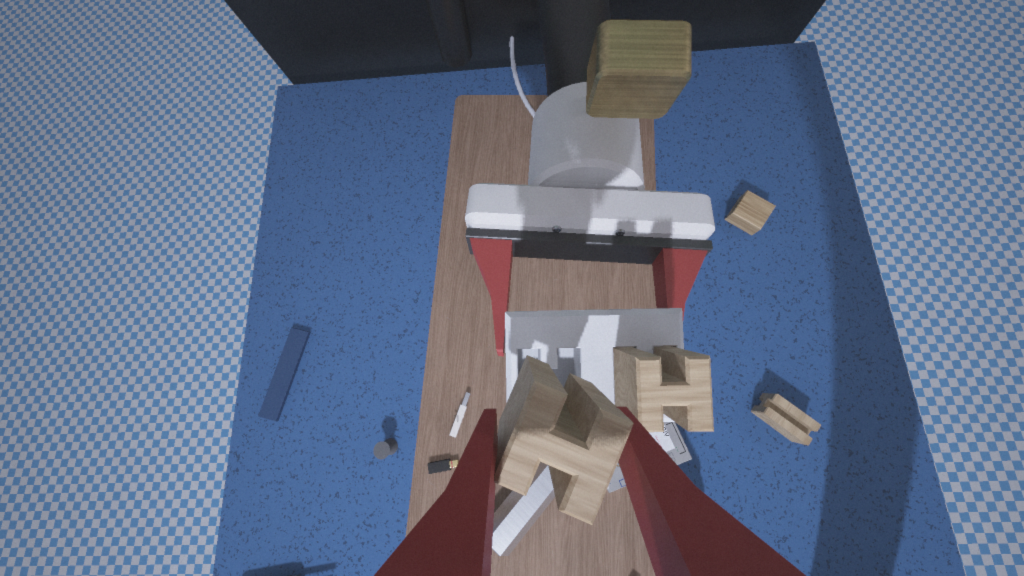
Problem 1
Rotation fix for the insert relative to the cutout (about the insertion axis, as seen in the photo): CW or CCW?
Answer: CCW
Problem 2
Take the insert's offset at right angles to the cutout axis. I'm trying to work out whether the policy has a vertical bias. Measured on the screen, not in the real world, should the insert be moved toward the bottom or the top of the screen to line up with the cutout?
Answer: Top
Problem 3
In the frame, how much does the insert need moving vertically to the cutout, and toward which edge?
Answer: 4 mm, toward the top edge
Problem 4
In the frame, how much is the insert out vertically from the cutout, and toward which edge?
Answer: 4 mm, toward the bottom edge
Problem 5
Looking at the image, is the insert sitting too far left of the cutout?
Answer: Yes
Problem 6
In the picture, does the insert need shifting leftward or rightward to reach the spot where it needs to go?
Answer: It needs shifting rightward.
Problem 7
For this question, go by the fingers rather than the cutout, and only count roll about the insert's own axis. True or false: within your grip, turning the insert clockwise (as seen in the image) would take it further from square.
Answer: True
